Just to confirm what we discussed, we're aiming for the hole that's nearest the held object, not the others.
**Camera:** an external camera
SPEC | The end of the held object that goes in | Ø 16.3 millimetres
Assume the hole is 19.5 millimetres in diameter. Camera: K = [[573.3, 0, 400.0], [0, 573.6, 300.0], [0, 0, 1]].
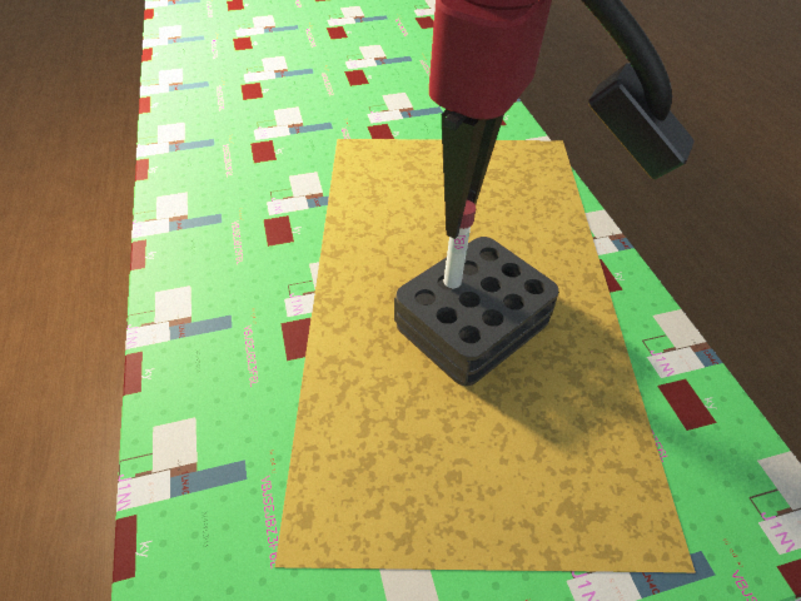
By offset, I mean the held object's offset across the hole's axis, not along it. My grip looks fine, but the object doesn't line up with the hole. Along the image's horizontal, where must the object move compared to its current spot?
To the left of it.
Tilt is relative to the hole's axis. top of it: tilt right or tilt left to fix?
left
